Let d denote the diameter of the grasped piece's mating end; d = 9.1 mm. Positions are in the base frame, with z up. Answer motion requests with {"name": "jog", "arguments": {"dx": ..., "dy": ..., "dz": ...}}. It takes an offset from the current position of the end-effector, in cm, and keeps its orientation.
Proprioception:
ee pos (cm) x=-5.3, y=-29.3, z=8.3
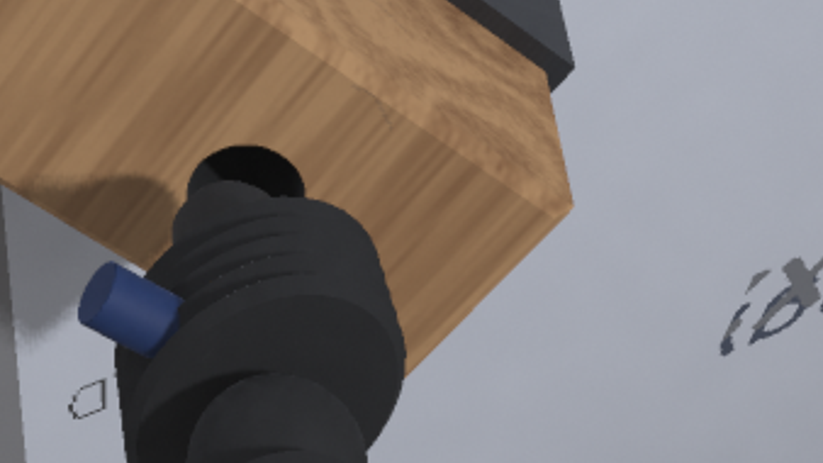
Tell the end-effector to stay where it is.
{"name": "jog", "arguments": {"dx": 0.0, "dy": 0.0, "dz": 0.0}}
